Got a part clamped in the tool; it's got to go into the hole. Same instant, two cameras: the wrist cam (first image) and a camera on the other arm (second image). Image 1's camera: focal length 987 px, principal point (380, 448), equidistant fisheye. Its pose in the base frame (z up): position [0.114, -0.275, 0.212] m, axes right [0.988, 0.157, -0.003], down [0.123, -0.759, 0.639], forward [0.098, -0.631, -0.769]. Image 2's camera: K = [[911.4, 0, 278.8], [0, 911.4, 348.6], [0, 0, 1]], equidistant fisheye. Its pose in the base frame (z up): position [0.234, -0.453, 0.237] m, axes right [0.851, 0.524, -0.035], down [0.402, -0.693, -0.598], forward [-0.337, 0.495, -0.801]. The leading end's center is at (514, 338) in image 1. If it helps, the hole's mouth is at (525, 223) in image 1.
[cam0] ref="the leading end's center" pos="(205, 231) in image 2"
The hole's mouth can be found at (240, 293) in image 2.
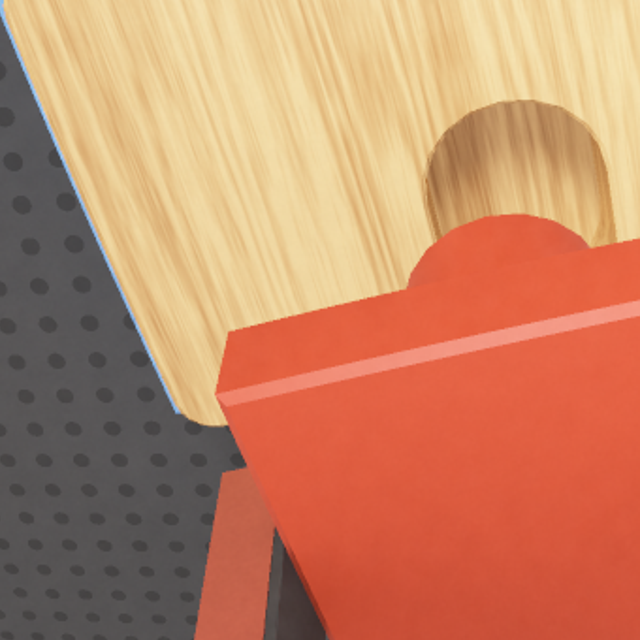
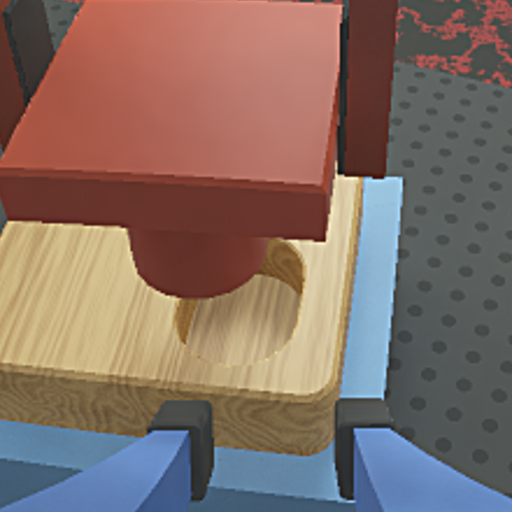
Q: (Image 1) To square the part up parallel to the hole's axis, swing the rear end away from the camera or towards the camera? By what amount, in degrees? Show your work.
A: Leading end at (514, 338)
30 mm back along its center line: (543, 479)
If it were straight, that would be at (541, 480)
The difference has a component of 0.7 px towards the camera
At about 6.31 px/mm, that's 0.7 / 6.31 = 0.1 mm
Its rear end leans asin(0.1 / 30) = 0° that way
Final answer: 0°
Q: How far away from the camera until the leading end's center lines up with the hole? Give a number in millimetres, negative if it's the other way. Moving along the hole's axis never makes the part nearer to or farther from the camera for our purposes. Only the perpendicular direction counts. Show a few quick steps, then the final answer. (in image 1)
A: Image 1: leading end at (514, 338), hole at (525, 223)
Image 2: leading end at (205, 231), hole at (240, 293)
Let g be the gap along the axis, d the offset away from image 1's camera, and s the offset to the right in image 1
s ≈ -5.4 mm
In image 1 it looks 15.3 mm out along the axis: 0.47 g + 0.88 d + 0.03 s = 15.3
In image 2 it looks 14.3 mm out along the axis: 0.65 g - 0.74 d - 0.17 s = 14.3
Solving: g = 25.2 mm, d = 4.1 mm
Final answer: -4.1
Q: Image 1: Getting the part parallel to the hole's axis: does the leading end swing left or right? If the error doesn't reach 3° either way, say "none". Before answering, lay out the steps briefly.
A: Leading end at (514, 338)
30 mm back along its center line: (543, 479)
If it were straight, that would be at (541, 480)
The difference has a component of 2.3 px right
At about 8.51 px/mm, that's 2.3 / 8.51 = 0.3 mm
Its rear end leans asin(0.3 / 30) = 1° that way, so its leading end points left
Final answer: none
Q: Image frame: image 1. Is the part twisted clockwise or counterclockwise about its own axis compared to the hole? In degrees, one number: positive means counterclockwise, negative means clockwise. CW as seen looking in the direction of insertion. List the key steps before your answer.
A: Across its leading end, its midline runs from (425, 358) to (604, 319)
Matched to the hole, that would run from (424, 357) to (604, 320)
So it's rolled about 1° counterclockwise
Final answer: 1
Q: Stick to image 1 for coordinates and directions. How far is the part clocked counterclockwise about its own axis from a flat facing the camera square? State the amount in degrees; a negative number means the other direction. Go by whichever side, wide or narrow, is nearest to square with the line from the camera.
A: 1
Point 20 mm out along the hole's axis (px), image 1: (541, 286)
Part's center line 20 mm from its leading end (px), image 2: (197, 161)
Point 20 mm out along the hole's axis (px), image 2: (234, 235)
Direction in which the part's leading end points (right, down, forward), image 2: [0.03, 0.60, 0.80]
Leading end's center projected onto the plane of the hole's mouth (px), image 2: (215, 305)
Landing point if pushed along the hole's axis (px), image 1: (497, 253)
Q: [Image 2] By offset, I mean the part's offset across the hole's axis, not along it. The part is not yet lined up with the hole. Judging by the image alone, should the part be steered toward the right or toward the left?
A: Toward the right
